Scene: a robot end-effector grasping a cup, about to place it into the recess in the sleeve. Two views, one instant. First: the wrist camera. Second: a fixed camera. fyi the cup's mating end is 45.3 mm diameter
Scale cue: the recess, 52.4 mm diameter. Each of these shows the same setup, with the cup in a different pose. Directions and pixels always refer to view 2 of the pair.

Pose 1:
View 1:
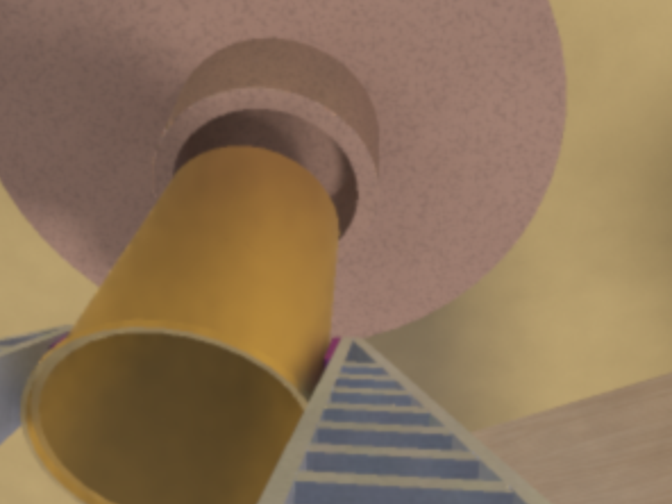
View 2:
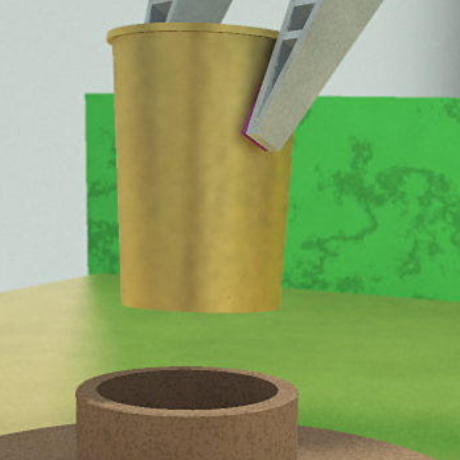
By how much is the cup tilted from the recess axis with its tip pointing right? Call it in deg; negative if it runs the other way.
-1
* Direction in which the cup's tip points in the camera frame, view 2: [-0.03, 0.99, 0.16]
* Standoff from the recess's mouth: 23.5 mm

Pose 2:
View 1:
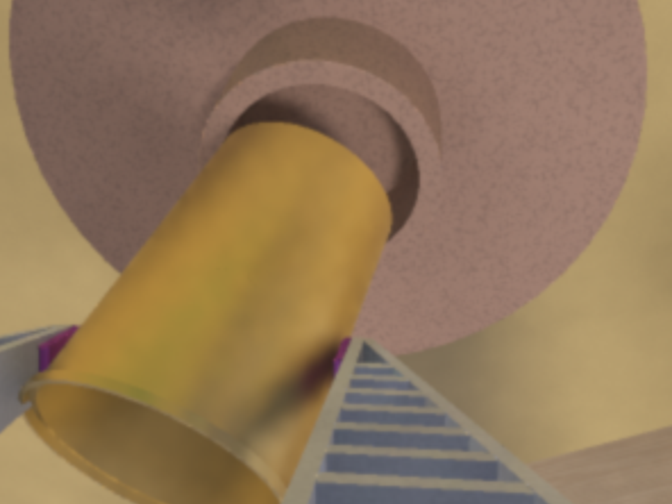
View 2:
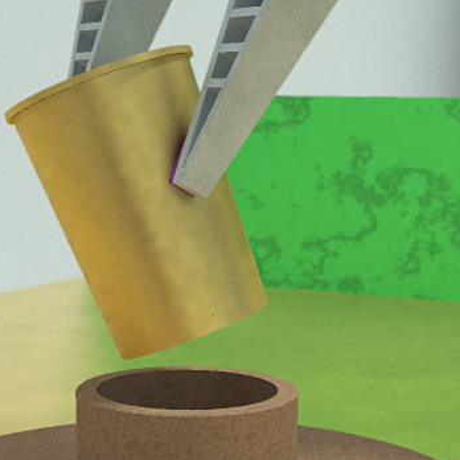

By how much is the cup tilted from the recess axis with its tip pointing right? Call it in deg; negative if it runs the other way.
21
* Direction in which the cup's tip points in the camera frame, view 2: [0.35, 0.92, 0.18]
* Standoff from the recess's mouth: 16.3 mm

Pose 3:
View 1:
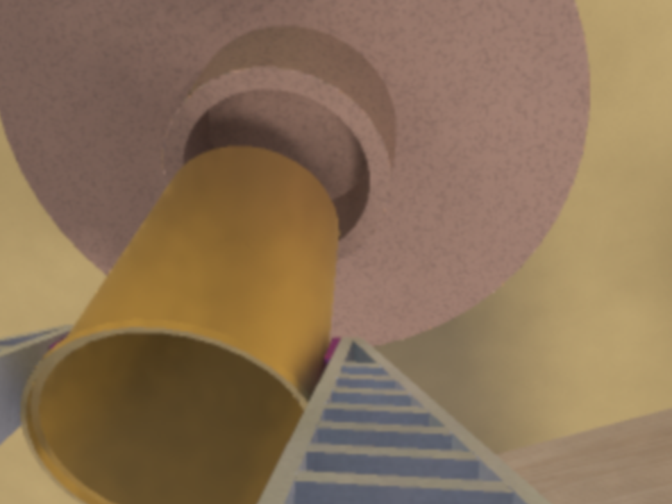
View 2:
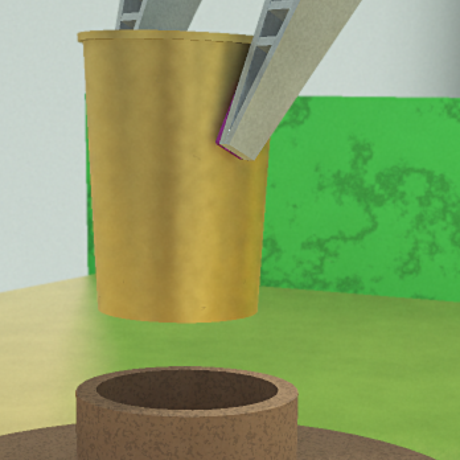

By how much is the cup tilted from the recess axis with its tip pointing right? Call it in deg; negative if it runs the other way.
0
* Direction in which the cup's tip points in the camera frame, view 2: [-0.03, 0.97, 0.24]
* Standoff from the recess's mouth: 22.9 mm

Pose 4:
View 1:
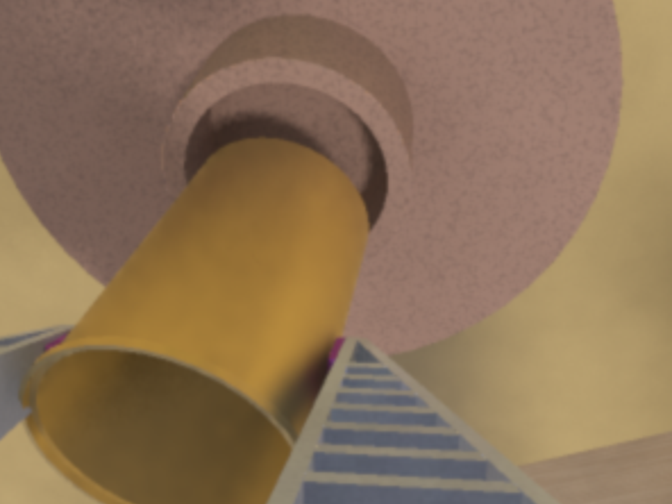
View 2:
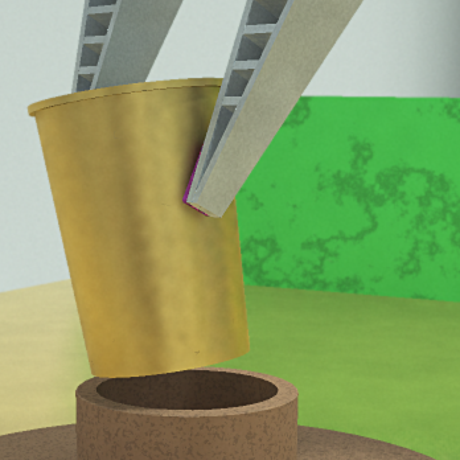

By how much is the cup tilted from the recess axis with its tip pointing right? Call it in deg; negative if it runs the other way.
9
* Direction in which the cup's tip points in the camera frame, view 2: [0.14, 0.97, 0.18]
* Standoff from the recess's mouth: 8.7 mm
